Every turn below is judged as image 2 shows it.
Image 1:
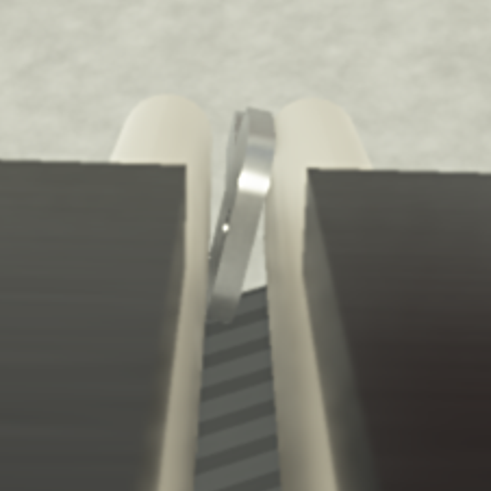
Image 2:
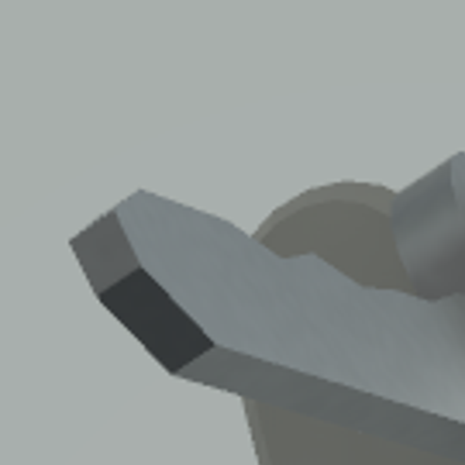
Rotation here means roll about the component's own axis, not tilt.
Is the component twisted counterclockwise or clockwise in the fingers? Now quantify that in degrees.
Counterclockwise, 12°
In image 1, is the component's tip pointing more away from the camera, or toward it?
Away
